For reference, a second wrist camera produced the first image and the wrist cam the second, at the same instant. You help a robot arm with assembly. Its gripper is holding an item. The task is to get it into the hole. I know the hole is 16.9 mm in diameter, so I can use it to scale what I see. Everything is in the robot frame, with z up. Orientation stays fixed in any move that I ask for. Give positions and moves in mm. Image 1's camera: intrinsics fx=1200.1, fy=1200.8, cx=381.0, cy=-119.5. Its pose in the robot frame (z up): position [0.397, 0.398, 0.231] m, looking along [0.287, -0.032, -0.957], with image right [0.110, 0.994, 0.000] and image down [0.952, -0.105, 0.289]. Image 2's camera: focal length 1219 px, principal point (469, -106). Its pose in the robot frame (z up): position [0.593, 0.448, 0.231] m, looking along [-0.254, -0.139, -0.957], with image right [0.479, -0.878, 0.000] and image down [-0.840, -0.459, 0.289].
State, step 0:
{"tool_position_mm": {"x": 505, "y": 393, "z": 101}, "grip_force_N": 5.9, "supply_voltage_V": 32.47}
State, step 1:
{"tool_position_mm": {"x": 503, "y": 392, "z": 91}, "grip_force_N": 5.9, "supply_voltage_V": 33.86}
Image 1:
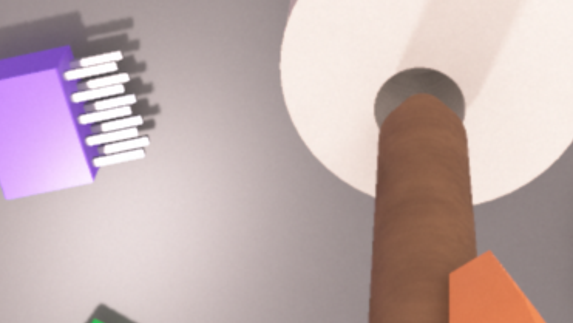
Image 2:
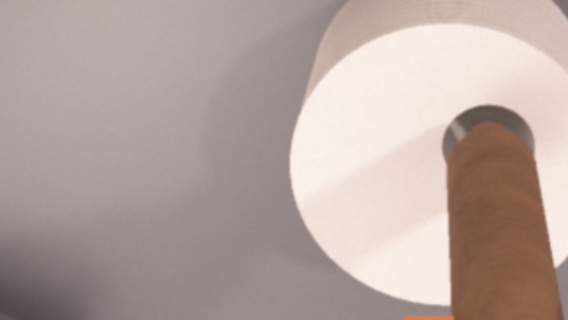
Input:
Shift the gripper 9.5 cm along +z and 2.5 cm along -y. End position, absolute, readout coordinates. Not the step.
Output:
{"x": 503, "y": 367, "z": 186}
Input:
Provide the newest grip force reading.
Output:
5.9 N
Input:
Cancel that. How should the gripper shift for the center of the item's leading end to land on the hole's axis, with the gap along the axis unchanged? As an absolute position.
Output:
{"x": 502, "y": 392, "z": 91}
